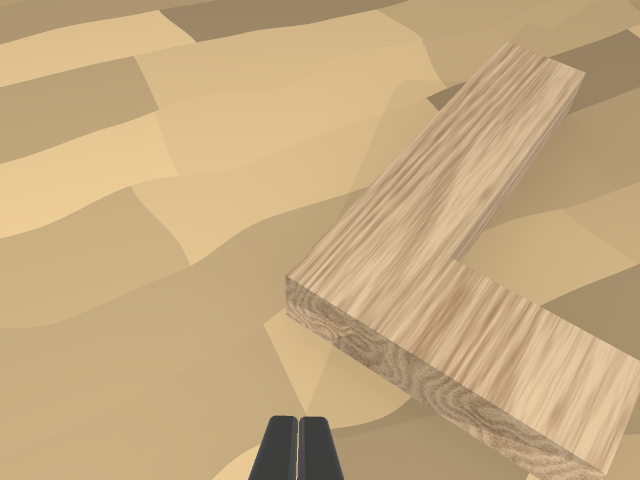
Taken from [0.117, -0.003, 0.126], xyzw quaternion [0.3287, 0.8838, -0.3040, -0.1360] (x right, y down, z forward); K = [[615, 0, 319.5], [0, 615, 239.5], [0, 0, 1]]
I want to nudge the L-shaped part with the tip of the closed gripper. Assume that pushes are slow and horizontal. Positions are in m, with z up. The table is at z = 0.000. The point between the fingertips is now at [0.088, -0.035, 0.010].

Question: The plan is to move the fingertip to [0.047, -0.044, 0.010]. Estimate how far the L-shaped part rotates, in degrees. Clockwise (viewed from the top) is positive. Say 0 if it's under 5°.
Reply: 0
